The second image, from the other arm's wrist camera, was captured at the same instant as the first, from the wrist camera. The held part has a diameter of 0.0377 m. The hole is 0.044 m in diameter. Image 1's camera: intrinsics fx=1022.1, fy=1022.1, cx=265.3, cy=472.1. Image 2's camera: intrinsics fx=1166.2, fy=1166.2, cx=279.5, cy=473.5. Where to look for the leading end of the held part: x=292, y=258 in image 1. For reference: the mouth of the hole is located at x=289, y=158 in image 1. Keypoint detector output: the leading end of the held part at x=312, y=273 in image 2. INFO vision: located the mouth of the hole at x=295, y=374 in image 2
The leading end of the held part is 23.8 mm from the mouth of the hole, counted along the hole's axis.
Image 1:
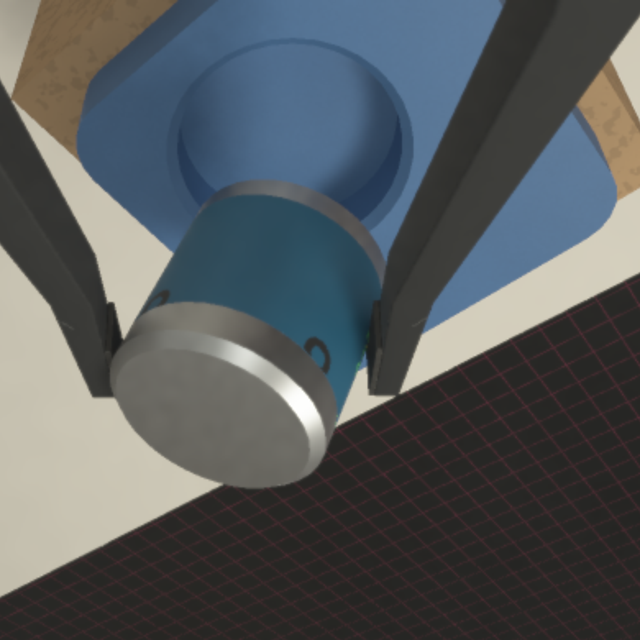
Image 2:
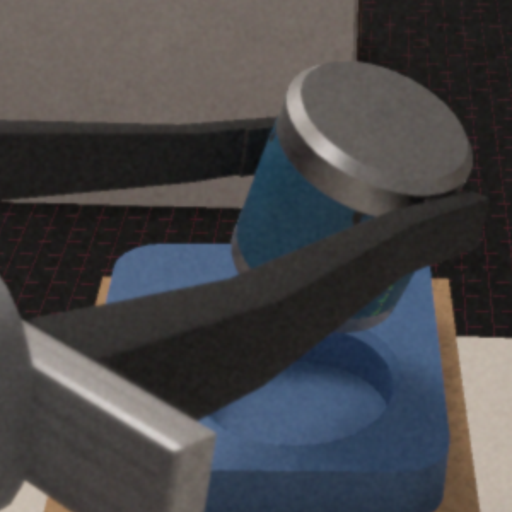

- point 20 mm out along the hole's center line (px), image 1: x=292, y=219
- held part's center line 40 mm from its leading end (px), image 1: x=212, y=420
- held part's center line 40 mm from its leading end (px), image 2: x=384, y=120
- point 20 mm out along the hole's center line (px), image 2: x=295, y=300
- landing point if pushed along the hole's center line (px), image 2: x=312, y=362
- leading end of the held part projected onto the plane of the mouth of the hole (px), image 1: x=289, y=184
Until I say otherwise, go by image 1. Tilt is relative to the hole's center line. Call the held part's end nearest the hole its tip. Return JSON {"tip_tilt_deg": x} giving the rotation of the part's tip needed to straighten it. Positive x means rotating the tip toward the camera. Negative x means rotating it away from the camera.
{"tip_tilt_deg": -5}
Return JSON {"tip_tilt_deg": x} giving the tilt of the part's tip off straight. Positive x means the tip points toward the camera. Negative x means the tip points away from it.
{"tip_tilt_deg": 5}
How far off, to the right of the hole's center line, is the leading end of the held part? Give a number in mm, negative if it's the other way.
-0.3
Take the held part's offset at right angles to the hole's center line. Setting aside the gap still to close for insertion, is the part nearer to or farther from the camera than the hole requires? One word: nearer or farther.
farther
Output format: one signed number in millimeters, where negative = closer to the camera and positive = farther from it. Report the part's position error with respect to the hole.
5.8
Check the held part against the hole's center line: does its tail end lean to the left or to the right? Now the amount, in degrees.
left, 20 degrees
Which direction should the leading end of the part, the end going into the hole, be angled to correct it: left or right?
left
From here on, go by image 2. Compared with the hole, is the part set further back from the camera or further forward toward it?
Further back
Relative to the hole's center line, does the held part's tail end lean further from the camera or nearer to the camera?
nearer
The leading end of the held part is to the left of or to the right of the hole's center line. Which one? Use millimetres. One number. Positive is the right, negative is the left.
3.8
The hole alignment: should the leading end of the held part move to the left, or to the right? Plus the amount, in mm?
left, 3.8 mm
